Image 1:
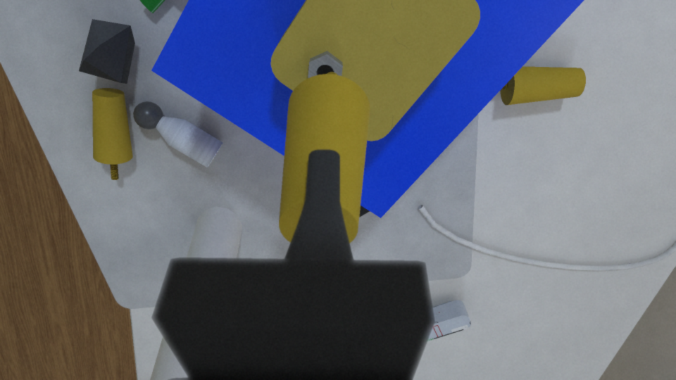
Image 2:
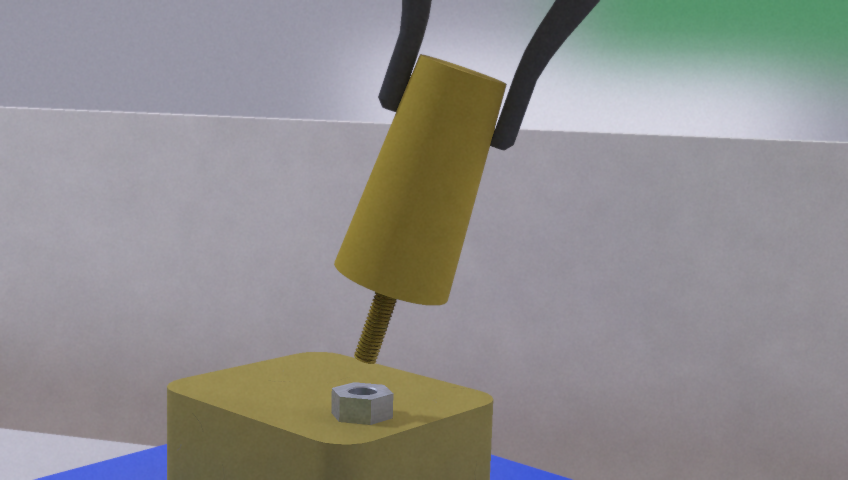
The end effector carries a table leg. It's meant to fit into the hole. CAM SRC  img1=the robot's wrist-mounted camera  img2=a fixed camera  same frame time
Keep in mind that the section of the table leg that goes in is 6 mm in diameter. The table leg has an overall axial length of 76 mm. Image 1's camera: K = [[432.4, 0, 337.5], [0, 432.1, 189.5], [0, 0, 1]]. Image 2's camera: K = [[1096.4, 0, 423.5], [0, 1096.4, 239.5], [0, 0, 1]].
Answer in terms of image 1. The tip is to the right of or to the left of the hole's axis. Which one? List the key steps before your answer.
Tip at [332, 78], hole at [325, 73]
Gap along the axis ≈ 7.3 mm
Pushed straight in, it lands at [332, 73]
Its miss has a component of 6.9 px to the right
Scale that way ≈ 2.45 px/mm
Offset = 6.9 / 2.45 = 2.8 mm
=> Right

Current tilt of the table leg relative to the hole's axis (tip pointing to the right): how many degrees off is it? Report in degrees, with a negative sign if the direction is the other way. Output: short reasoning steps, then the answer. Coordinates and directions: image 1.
Tip at [332, 78]
30 mm back along its center line: [327, 125]
If it were straight, that would be at [332, 101]
The difference has a component of 4.5 px to the left
At about 2.95 px/mm, that's 4.5 / 2.95 = 1.5 mm
Its back end leans asin(1.5 / 30) = 3° that way, so its tip points to the right
=> +3

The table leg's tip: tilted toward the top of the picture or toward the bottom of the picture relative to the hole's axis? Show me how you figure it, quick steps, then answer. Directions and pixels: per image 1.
Tip at [332, 78]
30 mm back along its center line: [327, 125]
If it were straight, that would be at [332, 101]
The difference has a component of 24.7 px toward the bottom of the picture
At about 2.83 px/mm, that's 24.7 / 2.83 = 8.7 mm
Its back end leans asin(8.7 / 30) = 17° that way, so its tip points toward the top of the picture
=> Up
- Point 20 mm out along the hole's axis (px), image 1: [324, 87]
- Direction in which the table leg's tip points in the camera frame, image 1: [0.04, -0.72, 0.69]
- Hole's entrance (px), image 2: [362, 390]
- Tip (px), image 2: [364, 359]
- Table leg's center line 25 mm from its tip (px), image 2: [396, 267]
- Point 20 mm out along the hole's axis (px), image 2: [364, 311]
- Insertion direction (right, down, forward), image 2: [-0.03, 0.99, 0.14]
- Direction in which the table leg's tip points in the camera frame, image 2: [-0.32, 0.93, 0.21]
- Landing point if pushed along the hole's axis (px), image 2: [363, 387]

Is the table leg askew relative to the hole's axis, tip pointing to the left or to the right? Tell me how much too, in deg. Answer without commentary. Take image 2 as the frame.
16 degrees left

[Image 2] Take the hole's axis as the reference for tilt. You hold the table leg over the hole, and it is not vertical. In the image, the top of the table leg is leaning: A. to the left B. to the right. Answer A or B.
B
